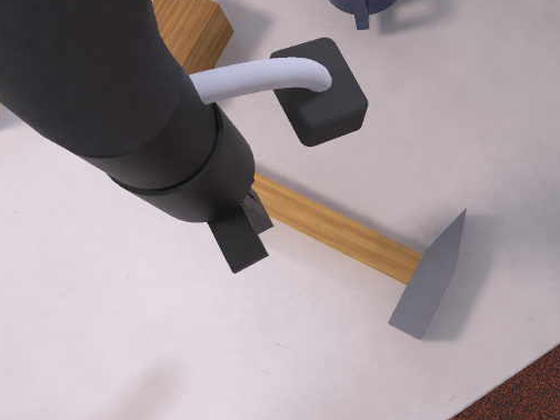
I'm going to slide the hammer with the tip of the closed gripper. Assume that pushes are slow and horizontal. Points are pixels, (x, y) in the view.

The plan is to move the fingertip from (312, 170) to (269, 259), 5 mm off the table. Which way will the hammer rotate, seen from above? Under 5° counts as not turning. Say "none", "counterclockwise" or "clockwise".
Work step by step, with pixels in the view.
In the view, it goes mostly down.
The center of mass is at (416, 275).
The push's line passes left of the center of mass.
Pushing down, left of the center of mass, turns it counterclockwise.
Answer: counterclockwise
